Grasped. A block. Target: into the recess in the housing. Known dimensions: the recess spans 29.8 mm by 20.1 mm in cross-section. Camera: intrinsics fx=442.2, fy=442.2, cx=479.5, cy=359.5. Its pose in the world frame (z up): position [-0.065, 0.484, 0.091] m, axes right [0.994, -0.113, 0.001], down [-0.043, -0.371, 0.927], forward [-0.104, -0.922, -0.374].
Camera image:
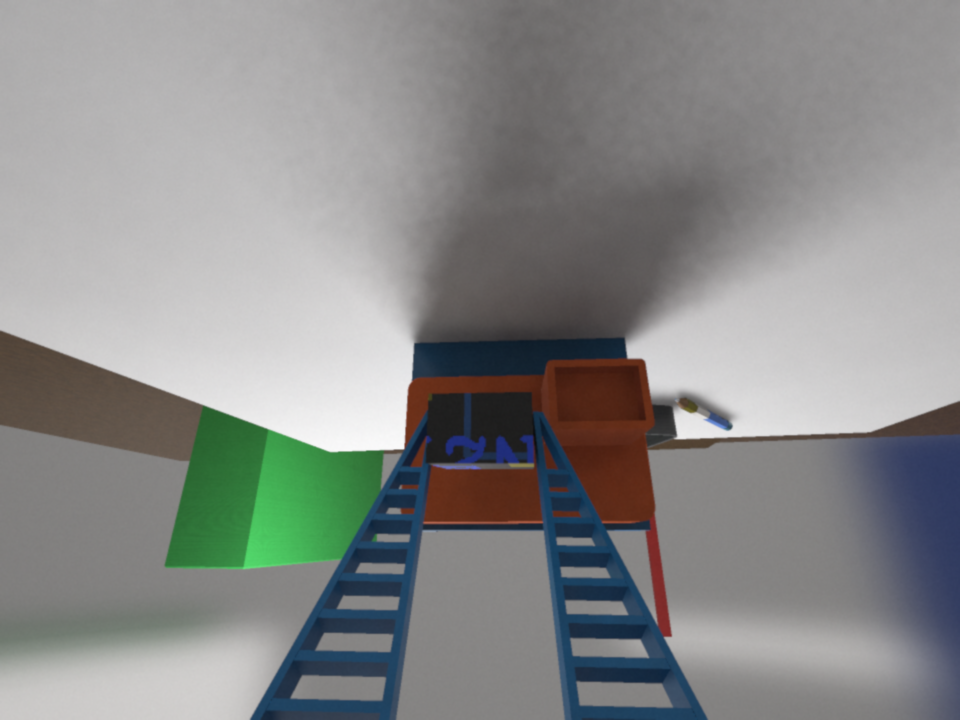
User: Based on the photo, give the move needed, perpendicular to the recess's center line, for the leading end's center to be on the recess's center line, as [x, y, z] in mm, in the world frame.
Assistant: [38.4, -2.0, -16.7]

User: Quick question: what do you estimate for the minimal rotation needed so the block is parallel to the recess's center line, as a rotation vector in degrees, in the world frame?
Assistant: [-5, 0, -3]

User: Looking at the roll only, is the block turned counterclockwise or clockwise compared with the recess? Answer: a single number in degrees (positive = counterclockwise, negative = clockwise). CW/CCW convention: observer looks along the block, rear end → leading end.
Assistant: -1

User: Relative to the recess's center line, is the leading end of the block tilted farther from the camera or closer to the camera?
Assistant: Farther

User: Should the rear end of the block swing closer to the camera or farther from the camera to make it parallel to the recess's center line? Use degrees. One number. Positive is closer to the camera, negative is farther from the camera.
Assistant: -6

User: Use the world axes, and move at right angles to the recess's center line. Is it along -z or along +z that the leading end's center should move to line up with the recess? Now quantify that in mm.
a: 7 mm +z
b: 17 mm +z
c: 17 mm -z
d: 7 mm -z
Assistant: c

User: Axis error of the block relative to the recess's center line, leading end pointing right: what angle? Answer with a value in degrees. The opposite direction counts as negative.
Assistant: 1

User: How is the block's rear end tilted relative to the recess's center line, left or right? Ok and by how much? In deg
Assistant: Left, 1°

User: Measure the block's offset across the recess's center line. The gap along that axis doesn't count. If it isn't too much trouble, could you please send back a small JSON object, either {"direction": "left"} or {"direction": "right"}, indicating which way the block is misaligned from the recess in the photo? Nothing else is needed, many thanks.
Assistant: {"direction": "left"}

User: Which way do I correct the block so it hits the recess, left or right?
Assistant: right

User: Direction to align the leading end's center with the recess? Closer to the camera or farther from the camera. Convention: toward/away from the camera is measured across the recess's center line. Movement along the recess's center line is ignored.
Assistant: Farther

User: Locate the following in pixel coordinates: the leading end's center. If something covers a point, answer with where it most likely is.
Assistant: (489, 439)

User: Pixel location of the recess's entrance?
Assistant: (598, 392)

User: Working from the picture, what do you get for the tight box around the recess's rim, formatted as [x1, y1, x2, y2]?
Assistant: [554, 365, 646, 421]

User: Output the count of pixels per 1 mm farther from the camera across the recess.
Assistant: 2.7

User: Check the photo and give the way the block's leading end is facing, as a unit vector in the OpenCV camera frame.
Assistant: [0.12, 0.28, 0.95]

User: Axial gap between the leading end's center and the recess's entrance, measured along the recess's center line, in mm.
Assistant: 3 mm

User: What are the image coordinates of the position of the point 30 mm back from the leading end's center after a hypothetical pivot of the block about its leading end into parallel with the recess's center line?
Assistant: (485, 416)

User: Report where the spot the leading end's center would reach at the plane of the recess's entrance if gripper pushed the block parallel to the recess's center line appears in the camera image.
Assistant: (490, 441)
